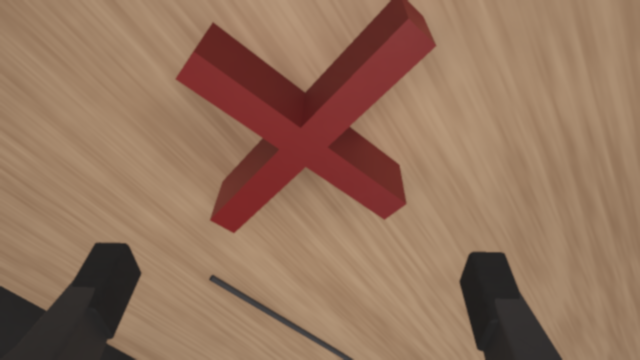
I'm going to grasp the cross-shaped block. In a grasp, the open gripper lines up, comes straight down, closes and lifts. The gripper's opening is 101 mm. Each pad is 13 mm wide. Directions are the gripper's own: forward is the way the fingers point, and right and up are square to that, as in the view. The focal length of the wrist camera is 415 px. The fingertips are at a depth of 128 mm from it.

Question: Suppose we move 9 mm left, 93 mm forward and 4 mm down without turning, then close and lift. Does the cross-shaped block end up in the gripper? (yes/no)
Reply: yes
